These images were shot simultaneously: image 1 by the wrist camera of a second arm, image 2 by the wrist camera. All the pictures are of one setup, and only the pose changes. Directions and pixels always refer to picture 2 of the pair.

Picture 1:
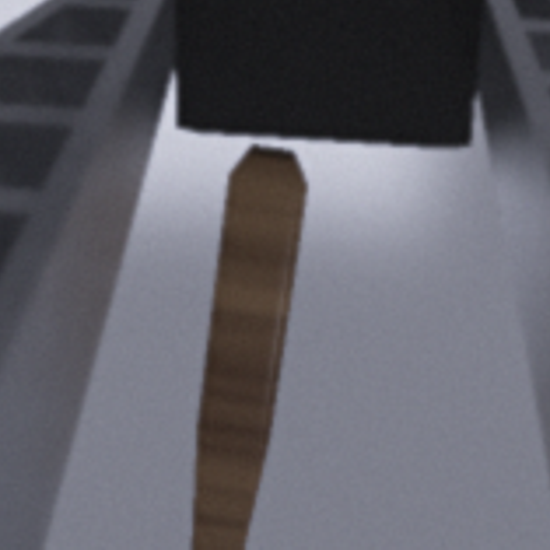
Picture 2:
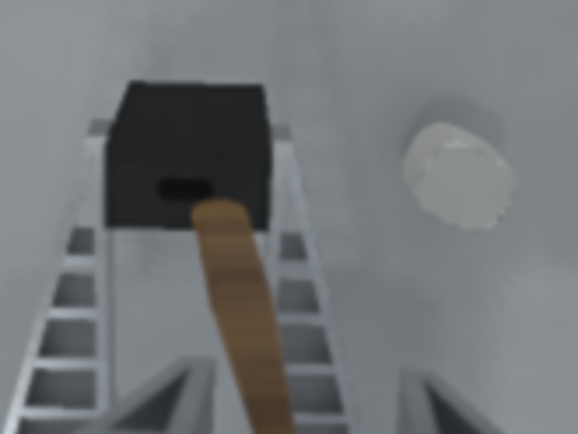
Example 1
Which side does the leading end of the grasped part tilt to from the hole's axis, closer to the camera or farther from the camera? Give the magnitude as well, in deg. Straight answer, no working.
0°
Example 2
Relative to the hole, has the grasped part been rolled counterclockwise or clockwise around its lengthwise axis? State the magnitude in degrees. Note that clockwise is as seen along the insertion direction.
0°
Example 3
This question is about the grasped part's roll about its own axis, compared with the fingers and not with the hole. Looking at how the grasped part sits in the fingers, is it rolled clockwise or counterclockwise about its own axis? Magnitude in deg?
0°

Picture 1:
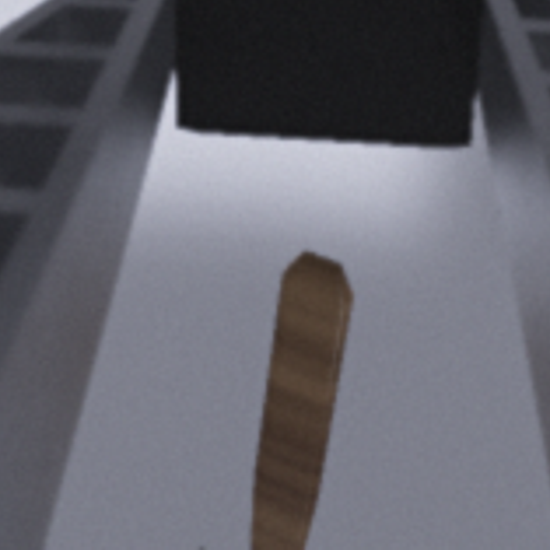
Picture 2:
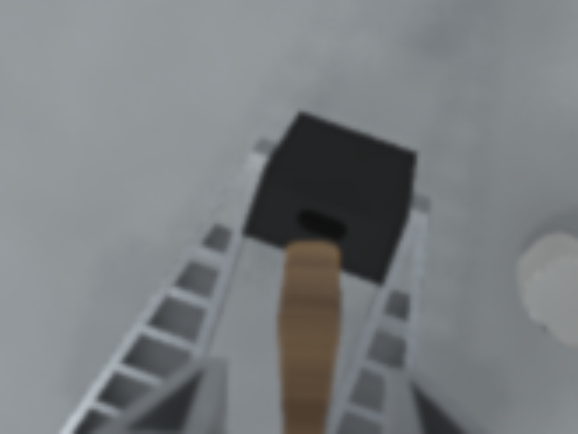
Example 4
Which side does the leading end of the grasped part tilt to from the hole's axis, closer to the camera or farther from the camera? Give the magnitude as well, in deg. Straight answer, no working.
Farther, 5°
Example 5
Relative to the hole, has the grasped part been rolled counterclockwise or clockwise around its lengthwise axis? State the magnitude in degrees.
Counterclockwise, 16°
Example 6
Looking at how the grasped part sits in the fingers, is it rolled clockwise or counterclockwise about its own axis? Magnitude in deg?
0°

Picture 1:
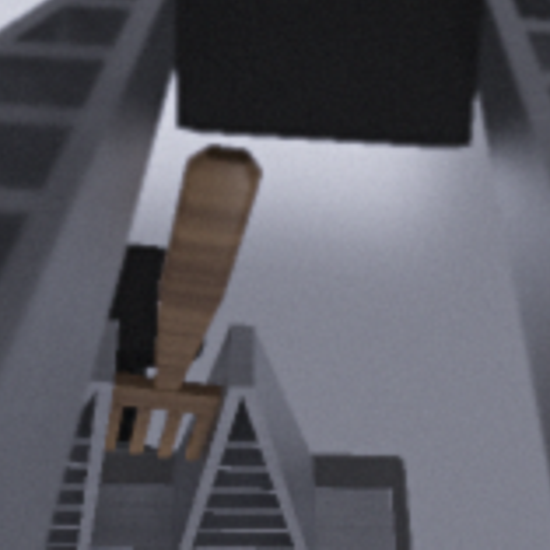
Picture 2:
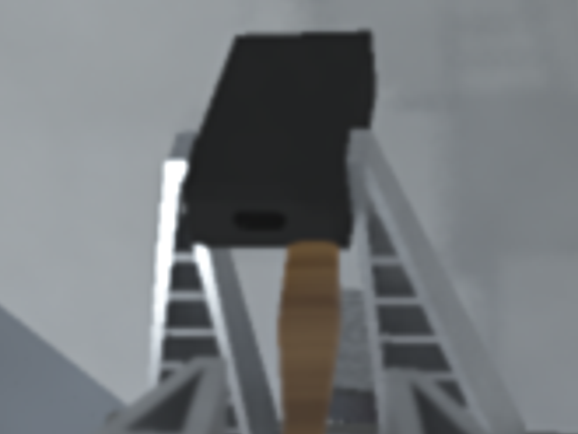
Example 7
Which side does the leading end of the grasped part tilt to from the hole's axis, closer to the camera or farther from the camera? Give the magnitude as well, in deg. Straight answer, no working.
Farther, 27°
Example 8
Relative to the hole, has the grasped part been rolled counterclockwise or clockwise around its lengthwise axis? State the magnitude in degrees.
Clockwise, 2°
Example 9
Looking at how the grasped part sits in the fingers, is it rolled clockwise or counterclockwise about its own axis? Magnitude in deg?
Counterclockwise, 5°

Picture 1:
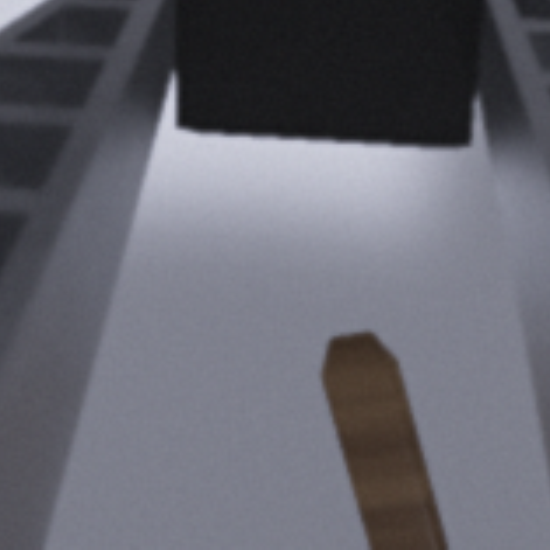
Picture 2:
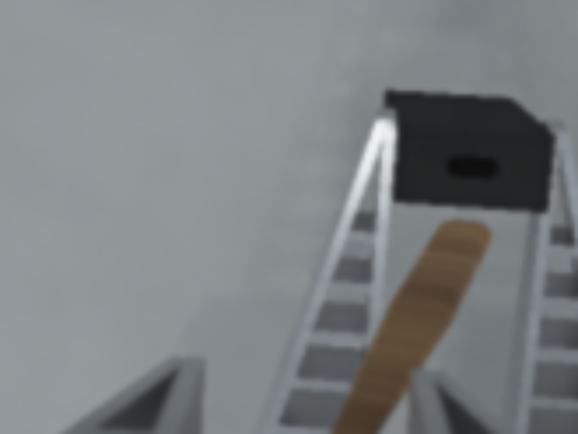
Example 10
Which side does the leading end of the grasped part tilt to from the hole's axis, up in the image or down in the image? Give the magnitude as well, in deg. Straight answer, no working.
Up, 4°
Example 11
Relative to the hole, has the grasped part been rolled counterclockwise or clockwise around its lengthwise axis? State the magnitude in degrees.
Counterclockwise, 1°
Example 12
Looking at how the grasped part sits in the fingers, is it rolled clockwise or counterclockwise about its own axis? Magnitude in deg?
Counterclockwise, 1°

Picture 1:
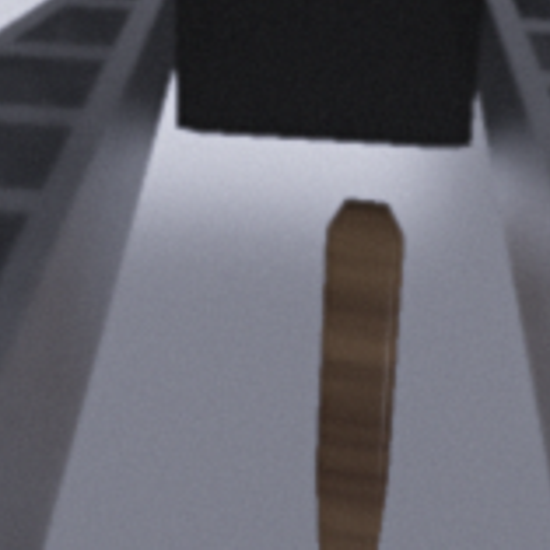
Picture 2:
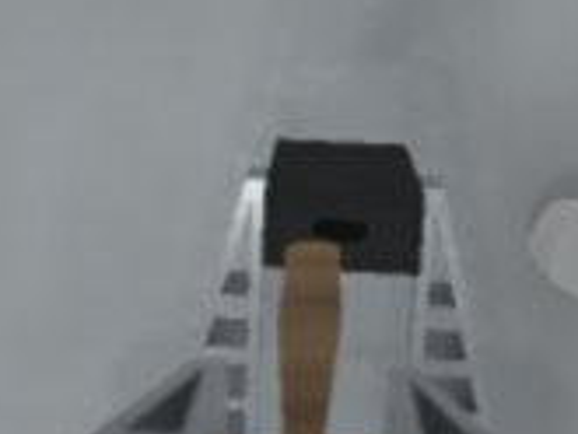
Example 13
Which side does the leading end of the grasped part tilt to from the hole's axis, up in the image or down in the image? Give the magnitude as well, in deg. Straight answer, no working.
0°
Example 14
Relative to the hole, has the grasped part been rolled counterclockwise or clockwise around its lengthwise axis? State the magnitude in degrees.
Counterclockwise, 4°
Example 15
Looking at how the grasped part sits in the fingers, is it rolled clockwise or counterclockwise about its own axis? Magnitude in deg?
Counterclockwise, 4°

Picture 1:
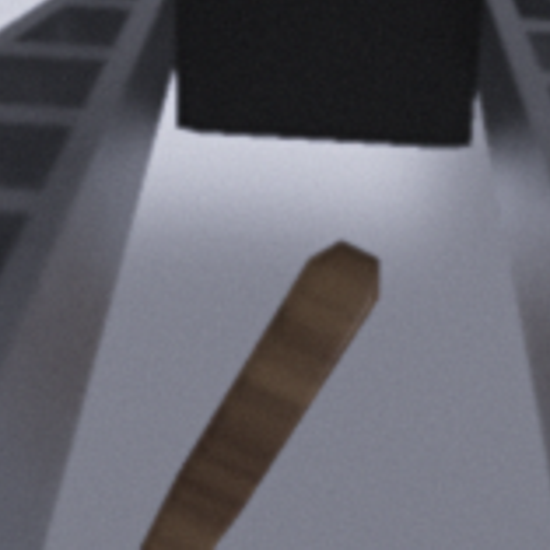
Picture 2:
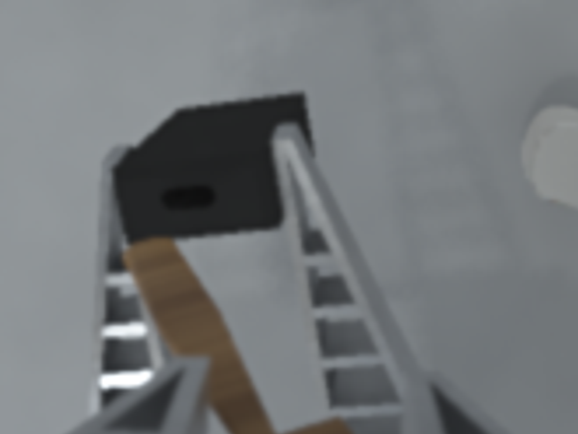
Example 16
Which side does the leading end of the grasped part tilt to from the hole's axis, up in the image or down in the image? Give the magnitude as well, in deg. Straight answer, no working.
Down, 4°
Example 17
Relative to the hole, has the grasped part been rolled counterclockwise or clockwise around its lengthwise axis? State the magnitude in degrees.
Counterclockwise, 2°
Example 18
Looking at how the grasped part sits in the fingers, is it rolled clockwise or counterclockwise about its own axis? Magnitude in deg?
Counterclockwise, 14°
